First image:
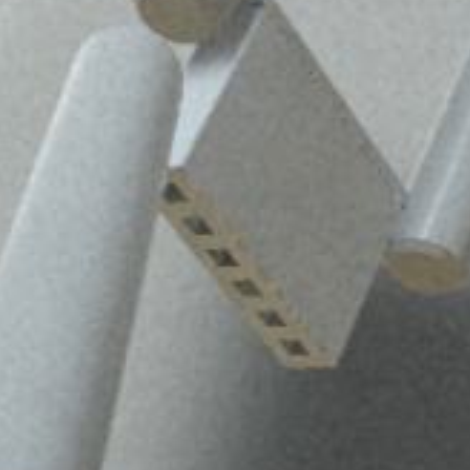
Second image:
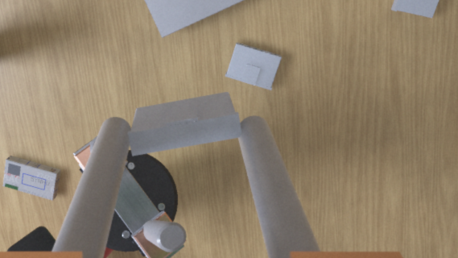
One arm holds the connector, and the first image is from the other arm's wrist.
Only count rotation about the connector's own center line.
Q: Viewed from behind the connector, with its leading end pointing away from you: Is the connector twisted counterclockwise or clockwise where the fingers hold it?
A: counterclockwise
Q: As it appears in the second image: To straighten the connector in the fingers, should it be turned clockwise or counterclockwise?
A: clockwise
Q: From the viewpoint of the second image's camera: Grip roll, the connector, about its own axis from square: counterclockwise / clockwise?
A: counterclockwise
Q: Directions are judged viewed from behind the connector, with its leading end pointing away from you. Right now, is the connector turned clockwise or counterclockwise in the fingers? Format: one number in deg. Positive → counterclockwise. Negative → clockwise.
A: 10.0
